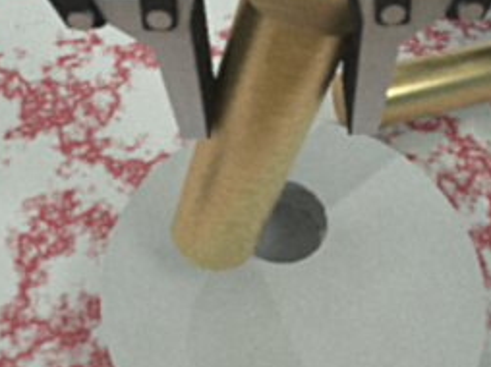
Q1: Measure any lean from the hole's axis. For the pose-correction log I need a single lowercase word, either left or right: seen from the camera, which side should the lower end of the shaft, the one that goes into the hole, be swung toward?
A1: right

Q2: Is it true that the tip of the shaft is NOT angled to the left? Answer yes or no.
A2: no

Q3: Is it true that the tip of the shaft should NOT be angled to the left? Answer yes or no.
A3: yes

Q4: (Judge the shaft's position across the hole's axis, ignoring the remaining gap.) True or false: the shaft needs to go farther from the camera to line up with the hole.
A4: True

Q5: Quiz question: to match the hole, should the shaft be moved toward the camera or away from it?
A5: Away from it

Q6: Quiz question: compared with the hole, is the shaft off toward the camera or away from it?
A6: Toward it

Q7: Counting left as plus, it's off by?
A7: 20.7 mm

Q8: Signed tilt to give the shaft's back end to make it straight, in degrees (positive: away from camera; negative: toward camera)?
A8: -11°

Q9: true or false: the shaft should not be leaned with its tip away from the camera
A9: false

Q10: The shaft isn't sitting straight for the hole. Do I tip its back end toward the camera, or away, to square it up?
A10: Toward
